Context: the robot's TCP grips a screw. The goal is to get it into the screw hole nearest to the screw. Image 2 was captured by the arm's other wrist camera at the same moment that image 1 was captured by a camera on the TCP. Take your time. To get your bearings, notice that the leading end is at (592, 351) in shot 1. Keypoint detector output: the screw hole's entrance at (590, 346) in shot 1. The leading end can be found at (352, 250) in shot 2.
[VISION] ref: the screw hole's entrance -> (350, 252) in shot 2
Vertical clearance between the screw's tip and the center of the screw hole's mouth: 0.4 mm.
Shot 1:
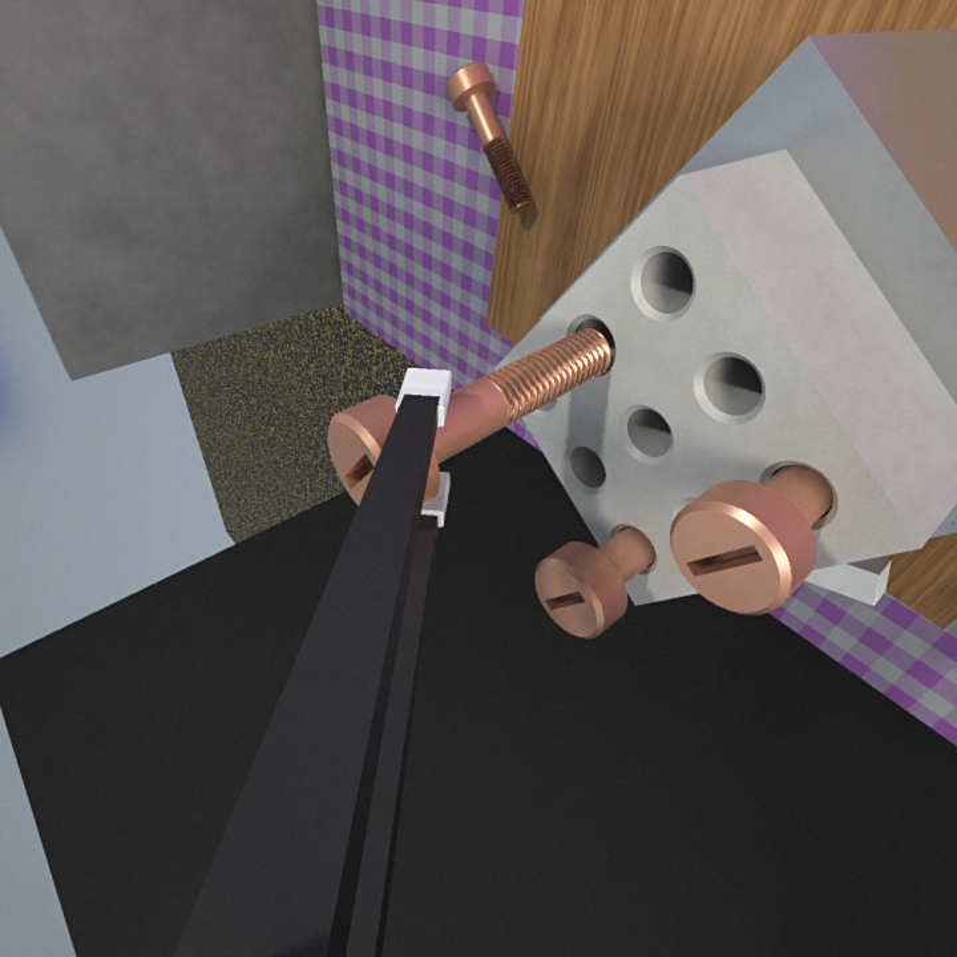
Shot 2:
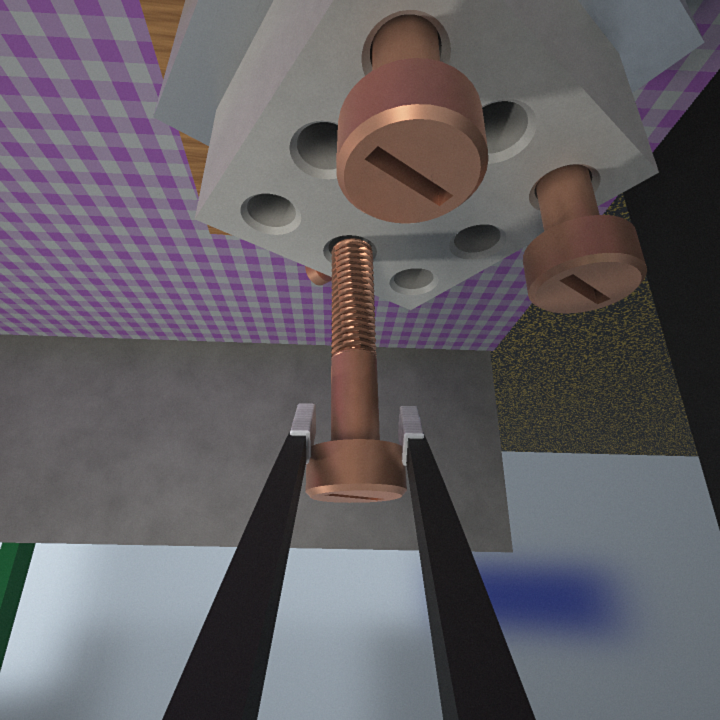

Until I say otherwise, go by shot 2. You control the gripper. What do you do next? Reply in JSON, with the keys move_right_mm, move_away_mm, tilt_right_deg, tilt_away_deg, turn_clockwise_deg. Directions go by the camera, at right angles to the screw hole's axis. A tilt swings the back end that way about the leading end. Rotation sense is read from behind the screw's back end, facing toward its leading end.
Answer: {"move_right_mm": -0.9, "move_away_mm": 1.6, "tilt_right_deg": -2, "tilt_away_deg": 1, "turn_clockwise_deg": 0}
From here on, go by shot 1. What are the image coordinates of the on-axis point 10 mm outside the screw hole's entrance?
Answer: (569, 355)
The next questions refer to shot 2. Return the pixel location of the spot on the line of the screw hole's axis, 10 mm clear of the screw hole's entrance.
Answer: (349, 274)
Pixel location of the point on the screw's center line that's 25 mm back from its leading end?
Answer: (353, 307)
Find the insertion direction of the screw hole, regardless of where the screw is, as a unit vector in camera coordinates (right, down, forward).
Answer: [0.02, -0.92, 0.40]
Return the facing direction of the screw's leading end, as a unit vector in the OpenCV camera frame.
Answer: [-0.01, -0.91, 0.42]
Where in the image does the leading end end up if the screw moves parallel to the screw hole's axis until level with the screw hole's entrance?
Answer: (352, 249)
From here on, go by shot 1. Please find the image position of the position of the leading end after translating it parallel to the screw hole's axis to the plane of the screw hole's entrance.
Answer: (593, 350)
